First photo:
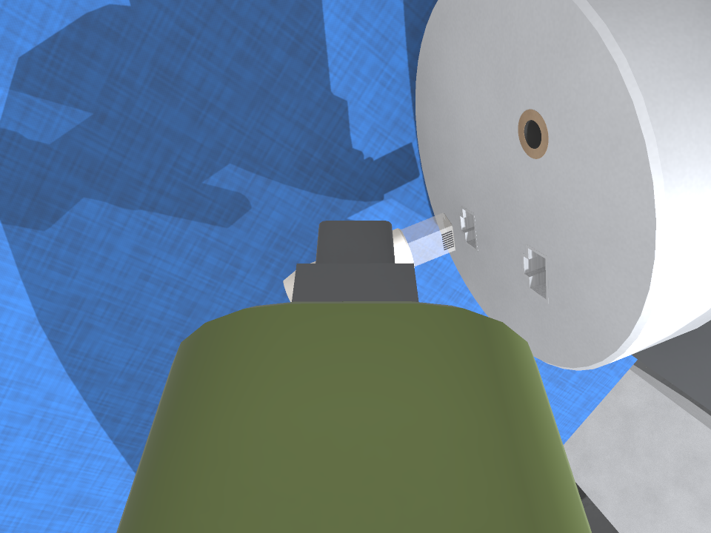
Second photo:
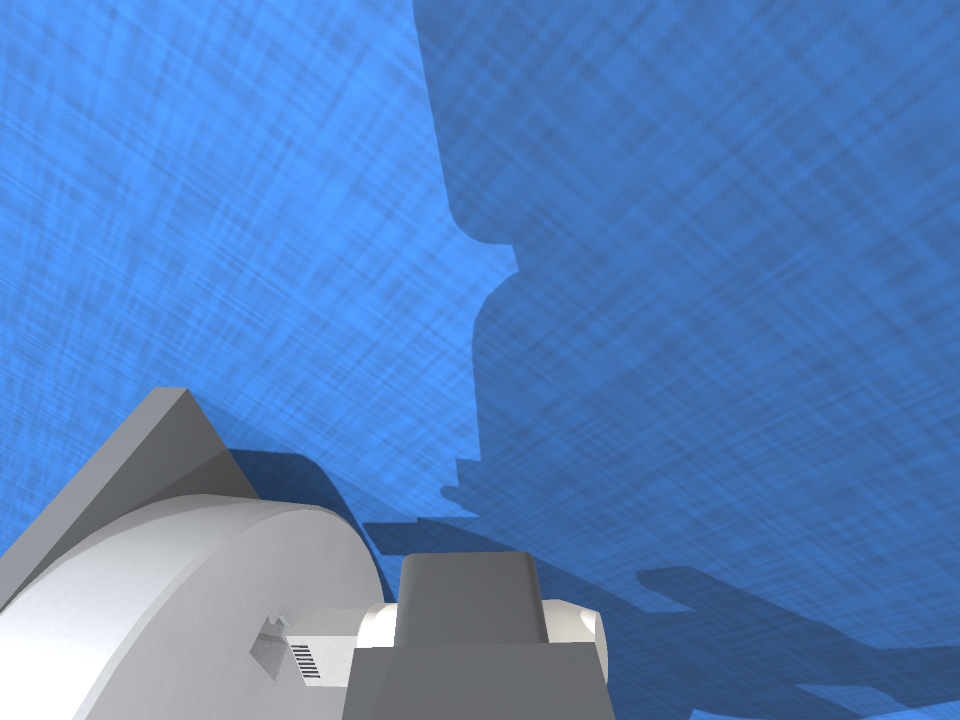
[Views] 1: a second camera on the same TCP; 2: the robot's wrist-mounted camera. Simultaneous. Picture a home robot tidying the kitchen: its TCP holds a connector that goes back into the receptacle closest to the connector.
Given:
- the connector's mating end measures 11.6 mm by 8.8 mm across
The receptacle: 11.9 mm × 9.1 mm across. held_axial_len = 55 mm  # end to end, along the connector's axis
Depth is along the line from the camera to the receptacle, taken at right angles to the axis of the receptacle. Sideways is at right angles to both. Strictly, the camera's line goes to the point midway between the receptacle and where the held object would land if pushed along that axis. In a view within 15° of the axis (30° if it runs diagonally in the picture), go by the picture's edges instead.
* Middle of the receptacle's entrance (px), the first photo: [469, 228]
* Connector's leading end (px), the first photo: [450, 231]
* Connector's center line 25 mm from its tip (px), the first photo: [378, 260]
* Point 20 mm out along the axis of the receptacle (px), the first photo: [412, 247]
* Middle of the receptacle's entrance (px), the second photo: [271, 648]
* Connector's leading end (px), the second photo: [304, 647]
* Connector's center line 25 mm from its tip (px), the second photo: [427, 647]
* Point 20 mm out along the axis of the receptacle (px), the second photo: [367, 667]
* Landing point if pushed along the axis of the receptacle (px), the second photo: [276, 642]
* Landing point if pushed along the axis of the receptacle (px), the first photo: [466, 225]
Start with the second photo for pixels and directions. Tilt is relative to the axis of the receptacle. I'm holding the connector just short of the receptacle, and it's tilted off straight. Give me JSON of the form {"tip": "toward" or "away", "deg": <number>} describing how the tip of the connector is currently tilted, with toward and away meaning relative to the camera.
{"tip": "away", "deg": 5}
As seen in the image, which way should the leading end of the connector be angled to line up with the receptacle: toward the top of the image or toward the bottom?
top
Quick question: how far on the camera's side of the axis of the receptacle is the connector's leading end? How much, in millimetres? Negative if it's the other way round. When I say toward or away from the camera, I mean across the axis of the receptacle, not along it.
-1
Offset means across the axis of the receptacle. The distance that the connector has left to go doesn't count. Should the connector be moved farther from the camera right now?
No
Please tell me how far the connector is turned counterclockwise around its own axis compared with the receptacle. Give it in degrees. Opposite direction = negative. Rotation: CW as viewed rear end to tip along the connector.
-19
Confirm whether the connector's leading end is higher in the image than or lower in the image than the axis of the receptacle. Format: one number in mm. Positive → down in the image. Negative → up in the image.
-1
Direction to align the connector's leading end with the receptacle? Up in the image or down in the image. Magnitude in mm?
1 mm down
